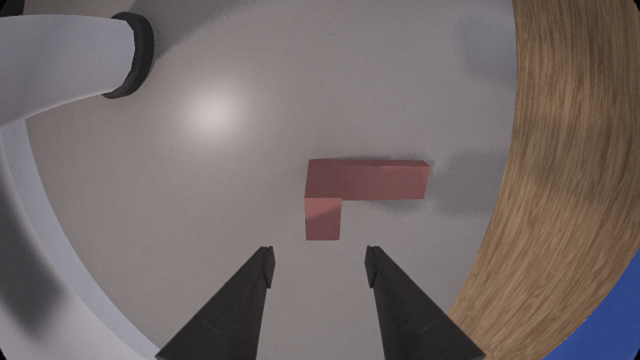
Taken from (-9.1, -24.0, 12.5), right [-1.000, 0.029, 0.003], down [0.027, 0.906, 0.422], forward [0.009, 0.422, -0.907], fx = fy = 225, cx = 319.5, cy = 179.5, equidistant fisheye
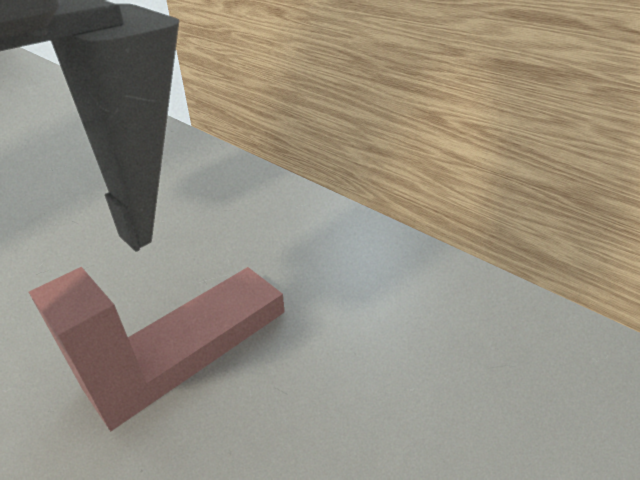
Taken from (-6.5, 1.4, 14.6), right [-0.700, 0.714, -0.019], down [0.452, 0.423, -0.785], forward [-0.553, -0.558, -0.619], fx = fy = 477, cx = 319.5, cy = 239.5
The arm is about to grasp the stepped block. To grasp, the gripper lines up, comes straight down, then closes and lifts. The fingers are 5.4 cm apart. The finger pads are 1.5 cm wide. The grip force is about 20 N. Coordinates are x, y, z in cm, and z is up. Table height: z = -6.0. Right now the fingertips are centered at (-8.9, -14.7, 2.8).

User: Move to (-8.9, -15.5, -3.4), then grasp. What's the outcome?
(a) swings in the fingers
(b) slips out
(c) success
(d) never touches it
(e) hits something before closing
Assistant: c

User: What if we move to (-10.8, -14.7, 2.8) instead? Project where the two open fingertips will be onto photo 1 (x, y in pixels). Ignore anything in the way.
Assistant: (306, 254) and (395, 251)

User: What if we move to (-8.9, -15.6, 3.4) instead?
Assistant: (270, 249) and (368, 249)

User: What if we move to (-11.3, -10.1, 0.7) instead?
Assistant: (318, 277) and (385, 274)

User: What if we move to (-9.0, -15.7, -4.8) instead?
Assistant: (289, 183) and (352, 183)

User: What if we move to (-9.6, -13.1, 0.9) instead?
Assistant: (292, 252) and (368, 251)

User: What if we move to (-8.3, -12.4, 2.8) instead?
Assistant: (271, 278) and (353, 279)

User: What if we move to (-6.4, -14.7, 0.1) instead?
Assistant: (247, 227) and (323, 228)
